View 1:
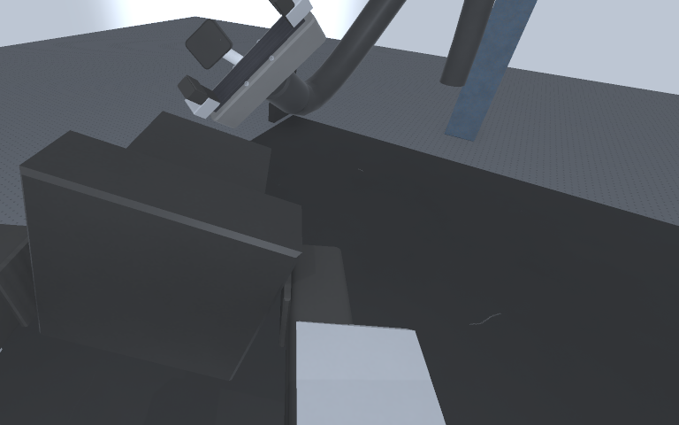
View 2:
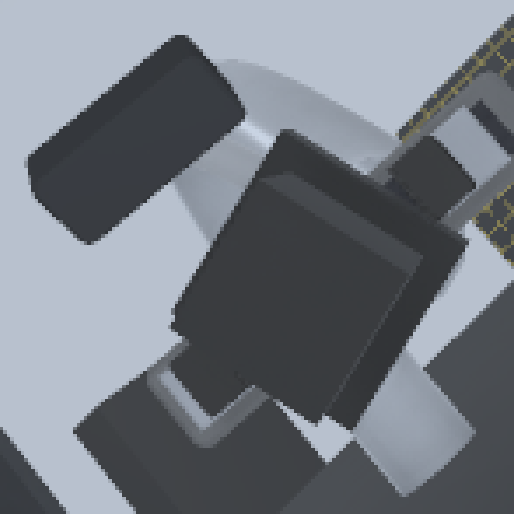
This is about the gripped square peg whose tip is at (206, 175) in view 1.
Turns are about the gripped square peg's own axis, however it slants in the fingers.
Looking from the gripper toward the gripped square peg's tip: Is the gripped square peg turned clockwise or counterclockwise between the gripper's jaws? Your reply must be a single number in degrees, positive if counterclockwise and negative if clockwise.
-17
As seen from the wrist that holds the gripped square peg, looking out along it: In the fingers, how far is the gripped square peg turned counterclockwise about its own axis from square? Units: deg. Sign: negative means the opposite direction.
-17
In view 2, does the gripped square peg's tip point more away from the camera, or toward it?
toward
